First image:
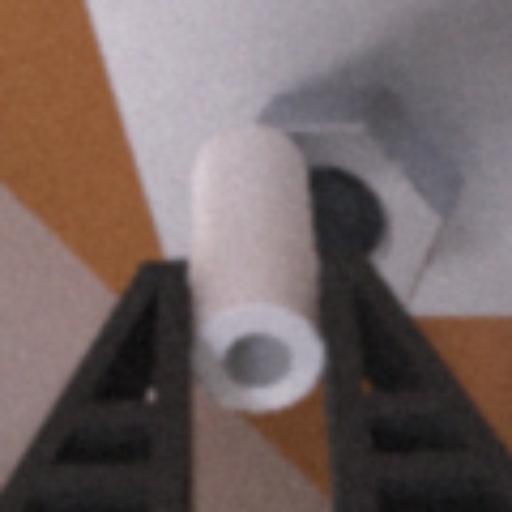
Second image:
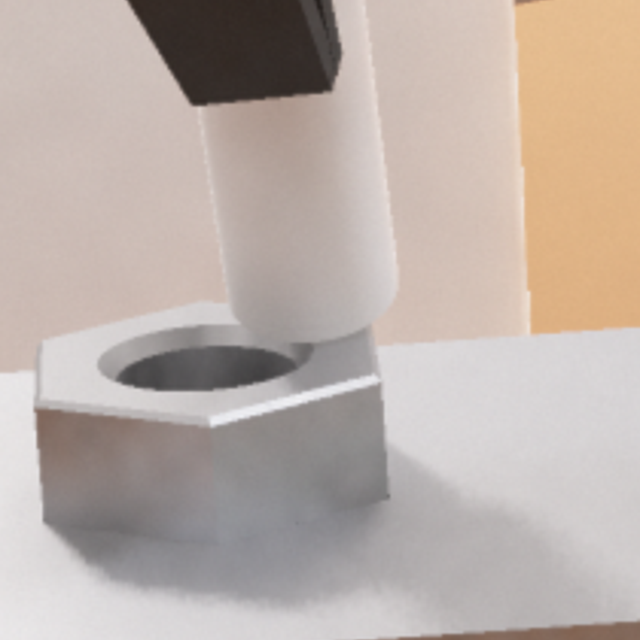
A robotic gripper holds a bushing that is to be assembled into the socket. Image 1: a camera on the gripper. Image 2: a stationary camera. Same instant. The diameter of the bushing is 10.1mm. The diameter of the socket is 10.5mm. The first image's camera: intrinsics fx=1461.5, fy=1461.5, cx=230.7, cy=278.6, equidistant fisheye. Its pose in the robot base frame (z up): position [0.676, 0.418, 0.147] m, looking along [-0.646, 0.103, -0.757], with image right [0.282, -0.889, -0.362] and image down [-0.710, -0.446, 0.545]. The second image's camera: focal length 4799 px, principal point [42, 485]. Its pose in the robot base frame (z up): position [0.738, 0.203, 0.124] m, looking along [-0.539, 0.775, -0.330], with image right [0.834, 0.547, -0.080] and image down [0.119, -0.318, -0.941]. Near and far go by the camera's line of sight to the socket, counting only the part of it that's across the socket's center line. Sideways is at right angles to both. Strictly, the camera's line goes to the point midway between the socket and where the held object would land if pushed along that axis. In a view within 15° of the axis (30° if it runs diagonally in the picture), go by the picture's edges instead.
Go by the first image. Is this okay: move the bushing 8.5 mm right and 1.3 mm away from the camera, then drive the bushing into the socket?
Not yet. Tilt the bushing's back end 18 deg left and 12 deg away from the camera, pivoting on its tip. Then make that move, and push it straight in.
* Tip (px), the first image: [250, 173]
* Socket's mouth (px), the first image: [328, 222]
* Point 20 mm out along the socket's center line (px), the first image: [252, 347]
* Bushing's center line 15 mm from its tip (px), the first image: [254, 263]
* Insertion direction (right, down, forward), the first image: [0.36, -0.54, 0.76]
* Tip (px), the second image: [312, 288]
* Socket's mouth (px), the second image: [205, 357]
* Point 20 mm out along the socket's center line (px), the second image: [180, 23]
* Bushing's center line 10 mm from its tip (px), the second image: [294, 154]
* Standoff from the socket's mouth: 2.0 mm
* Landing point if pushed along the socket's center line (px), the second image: [314, 320]
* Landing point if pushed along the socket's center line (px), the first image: [258, 162]
